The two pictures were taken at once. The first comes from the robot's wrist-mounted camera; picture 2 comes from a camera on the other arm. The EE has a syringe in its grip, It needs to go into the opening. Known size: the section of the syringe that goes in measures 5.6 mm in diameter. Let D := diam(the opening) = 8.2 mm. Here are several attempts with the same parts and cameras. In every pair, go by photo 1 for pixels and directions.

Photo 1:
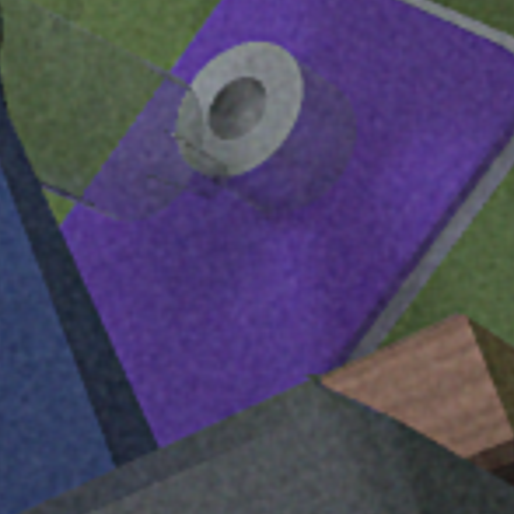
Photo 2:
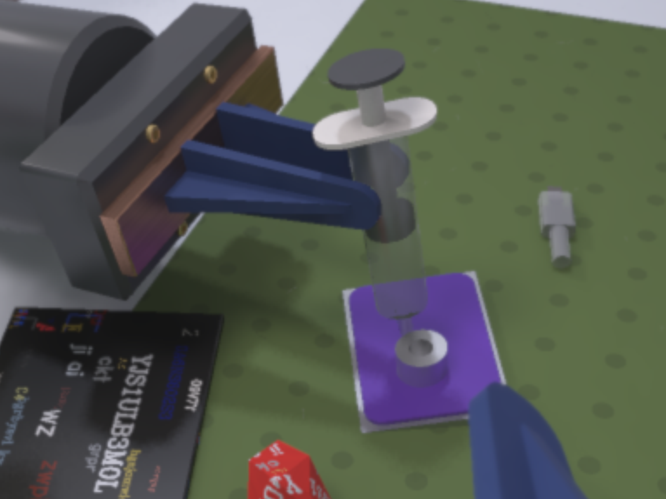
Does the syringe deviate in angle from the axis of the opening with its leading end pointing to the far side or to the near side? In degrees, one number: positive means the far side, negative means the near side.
+3.6
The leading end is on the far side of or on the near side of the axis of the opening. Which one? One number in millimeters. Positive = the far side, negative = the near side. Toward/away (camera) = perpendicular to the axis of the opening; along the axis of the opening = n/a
-3.6
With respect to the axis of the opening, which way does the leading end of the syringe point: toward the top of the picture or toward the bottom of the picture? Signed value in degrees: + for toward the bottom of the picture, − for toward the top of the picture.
-5.5
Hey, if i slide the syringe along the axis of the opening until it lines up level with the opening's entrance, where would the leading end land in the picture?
x=214, y=180

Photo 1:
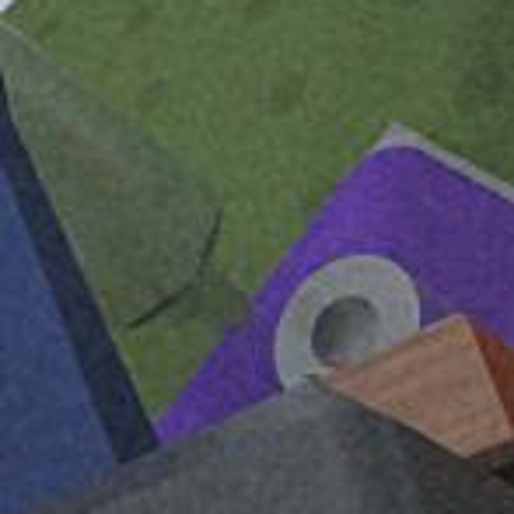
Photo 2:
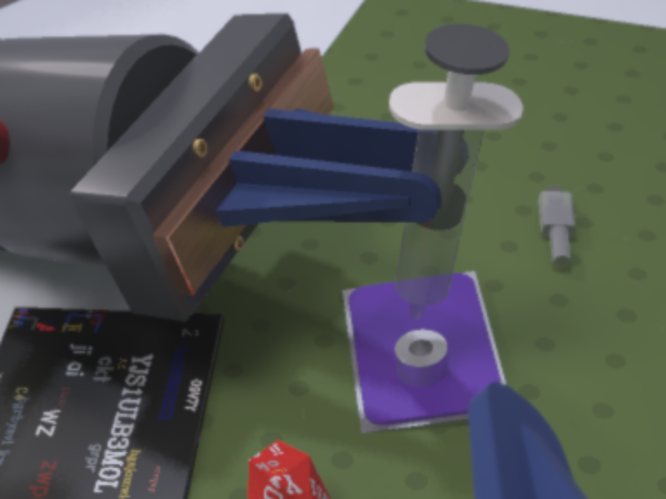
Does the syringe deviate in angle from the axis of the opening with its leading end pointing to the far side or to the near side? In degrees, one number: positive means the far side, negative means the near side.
-9.3
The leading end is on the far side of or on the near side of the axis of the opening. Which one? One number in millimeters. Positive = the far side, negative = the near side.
+0.1
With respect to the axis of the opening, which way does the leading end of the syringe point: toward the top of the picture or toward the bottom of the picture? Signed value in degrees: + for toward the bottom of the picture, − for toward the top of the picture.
+3.5
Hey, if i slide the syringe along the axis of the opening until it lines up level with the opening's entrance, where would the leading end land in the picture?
x=315, y=372

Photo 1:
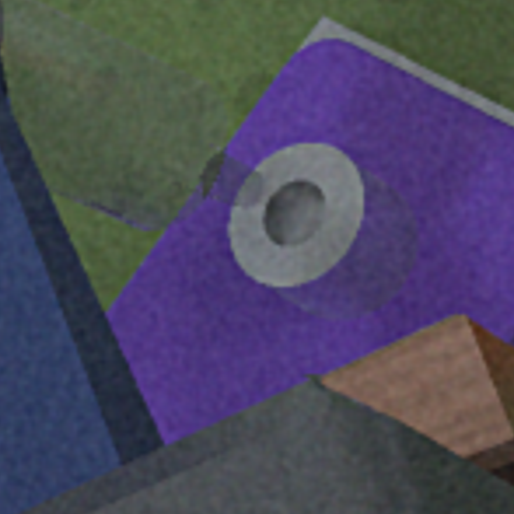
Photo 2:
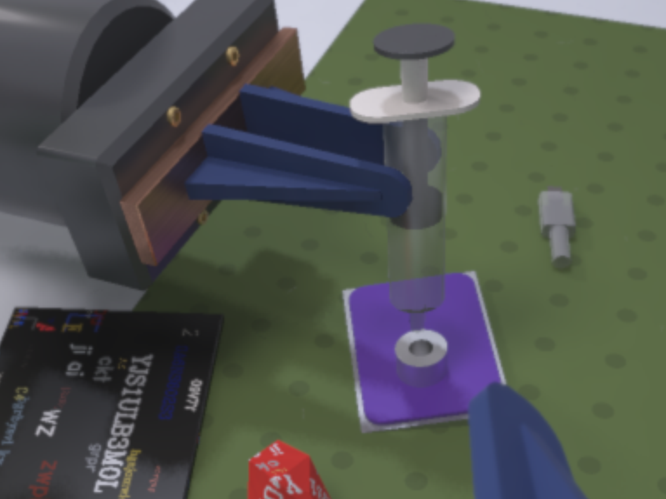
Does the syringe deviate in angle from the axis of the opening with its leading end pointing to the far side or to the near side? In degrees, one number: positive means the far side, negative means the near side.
-2.7
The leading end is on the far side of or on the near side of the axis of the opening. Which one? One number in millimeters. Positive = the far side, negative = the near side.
-0.9
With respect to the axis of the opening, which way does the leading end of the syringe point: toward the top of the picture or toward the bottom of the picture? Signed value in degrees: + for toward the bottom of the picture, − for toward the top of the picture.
-7.0
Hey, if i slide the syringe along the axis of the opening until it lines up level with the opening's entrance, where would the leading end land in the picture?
x=296, y=220
